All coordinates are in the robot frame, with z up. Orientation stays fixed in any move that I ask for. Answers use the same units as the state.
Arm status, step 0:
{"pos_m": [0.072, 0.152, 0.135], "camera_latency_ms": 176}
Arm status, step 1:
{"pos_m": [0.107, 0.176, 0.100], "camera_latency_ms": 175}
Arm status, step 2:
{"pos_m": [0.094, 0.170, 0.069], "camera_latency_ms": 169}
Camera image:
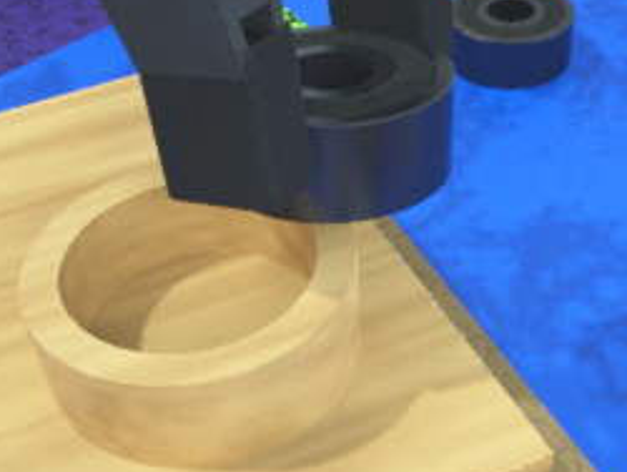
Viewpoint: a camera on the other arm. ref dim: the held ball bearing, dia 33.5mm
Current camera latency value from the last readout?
169 ms
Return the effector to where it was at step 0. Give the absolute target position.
[0.072, 0.152, 0.135]
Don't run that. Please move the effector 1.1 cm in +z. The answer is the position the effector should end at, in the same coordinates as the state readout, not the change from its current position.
[0.094, 0.170, 0.080]
